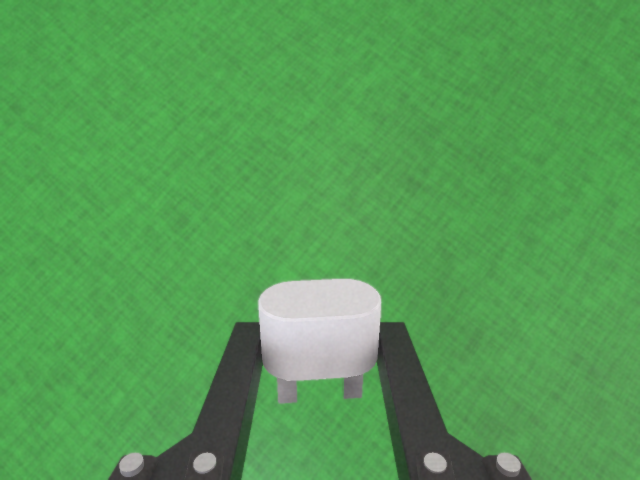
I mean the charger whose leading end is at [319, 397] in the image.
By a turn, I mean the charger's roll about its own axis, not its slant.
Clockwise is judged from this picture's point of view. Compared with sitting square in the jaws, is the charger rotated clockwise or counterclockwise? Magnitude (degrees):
counterclockwise, 5.5°
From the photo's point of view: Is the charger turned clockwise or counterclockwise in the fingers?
counterclockwise
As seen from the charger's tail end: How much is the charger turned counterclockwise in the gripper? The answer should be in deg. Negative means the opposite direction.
5.5
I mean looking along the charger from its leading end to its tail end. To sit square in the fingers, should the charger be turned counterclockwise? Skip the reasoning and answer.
yes
